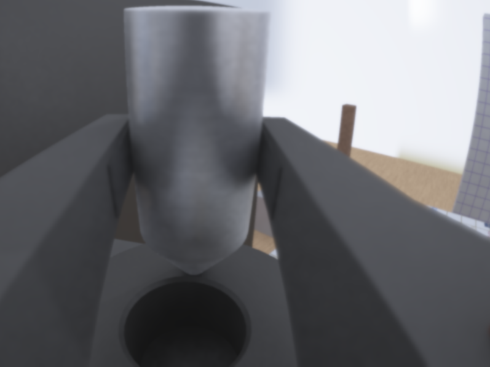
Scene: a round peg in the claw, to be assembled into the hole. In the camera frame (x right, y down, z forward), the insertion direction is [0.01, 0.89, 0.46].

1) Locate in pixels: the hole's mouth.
[184, 325]
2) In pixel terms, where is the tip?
[193, 266]
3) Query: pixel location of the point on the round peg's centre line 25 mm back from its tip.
[194, 201]
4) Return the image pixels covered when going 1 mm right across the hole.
3.9
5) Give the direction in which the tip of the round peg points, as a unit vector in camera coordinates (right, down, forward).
[-0.02, 0.89, 0.45]
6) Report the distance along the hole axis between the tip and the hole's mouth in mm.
0 mm
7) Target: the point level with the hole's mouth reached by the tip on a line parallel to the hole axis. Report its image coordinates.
[193, 266]
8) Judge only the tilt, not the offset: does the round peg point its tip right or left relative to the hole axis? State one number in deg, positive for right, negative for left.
-2
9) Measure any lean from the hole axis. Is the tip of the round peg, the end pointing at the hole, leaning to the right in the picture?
No
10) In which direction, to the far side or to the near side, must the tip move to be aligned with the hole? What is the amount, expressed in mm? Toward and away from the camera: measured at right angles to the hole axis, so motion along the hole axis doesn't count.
21 mm to the near side
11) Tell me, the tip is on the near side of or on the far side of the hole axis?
far side
